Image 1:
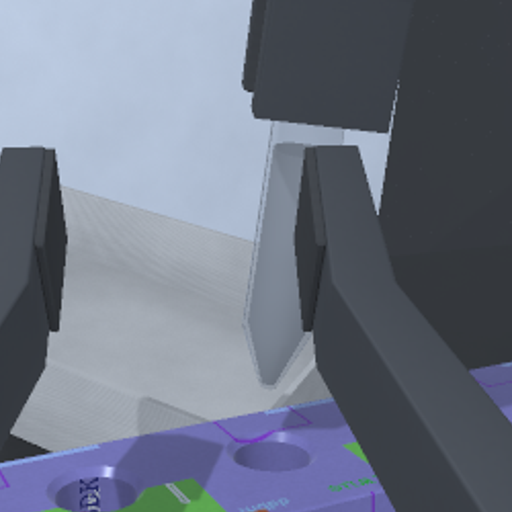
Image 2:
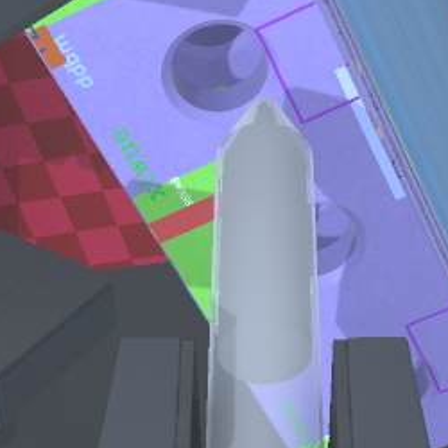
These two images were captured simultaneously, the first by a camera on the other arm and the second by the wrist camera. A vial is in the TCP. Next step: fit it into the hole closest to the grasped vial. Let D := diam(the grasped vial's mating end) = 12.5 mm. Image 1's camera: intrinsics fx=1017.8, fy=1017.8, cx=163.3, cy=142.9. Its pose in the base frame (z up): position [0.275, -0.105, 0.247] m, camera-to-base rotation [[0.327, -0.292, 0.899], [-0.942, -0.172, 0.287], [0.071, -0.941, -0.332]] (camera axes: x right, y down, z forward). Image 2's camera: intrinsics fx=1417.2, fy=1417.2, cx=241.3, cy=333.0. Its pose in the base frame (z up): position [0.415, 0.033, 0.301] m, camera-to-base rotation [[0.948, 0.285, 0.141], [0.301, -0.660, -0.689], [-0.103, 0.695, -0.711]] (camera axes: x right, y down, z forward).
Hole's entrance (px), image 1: [272, 450]
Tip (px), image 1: [267, 385]
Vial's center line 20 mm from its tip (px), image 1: [283, 283]
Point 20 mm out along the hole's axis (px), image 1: [272, 343]
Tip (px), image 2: [264, 106]
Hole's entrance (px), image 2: [220, 73]
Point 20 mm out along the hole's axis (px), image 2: [233, 149]
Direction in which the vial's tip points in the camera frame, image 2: [0.01, -0.73, 0.68]
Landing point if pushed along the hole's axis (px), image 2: [256, 69]
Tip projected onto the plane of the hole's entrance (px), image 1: [267, 438]
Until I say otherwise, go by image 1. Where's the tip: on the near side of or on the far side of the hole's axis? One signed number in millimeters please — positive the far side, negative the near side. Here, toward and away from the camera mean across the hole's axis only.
5
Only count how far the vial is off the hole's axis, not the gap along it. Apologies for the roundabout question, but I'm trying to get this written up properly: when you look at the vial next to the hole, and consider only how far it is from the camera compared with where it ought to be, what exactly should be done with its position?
Move it closer to the camera
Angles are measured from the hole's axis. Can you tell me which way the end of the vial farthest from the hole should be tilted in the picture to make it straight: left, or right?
Left
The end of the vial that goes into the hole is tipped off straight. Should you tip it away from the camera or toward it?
toward
